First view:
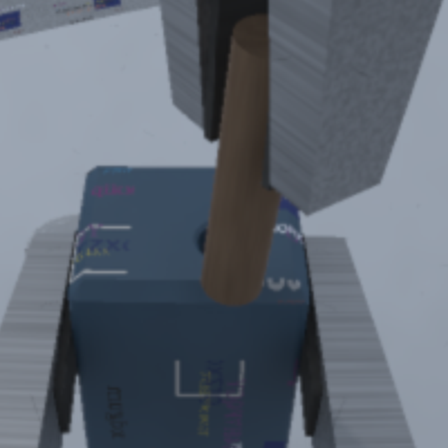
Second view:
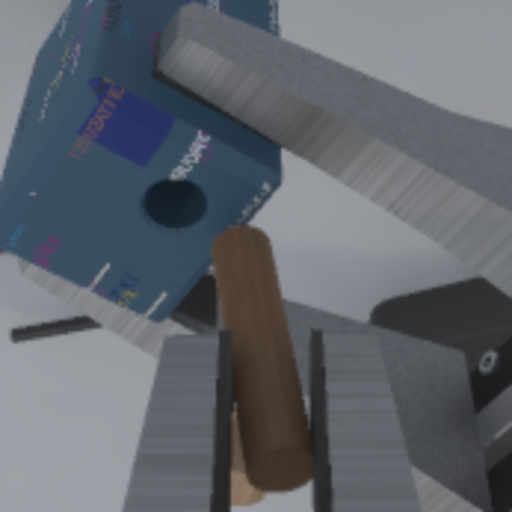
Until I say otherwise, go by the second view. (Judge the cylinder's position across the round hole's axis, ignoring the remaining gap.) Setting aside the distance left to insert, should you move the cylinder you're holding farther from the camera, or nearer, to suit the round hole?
Nearer

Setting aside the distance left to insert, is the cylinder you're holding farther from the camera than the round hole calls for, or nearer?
Farther

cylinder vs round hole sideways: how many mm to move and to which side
9.6 mm, left

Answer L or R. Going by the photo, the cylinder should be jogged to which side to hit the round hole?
L

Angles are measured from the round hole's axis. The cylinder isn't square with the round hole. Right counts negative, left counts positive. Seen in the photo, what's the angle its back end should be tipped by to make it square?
8°

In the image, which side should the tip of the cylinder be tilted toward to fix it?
Right
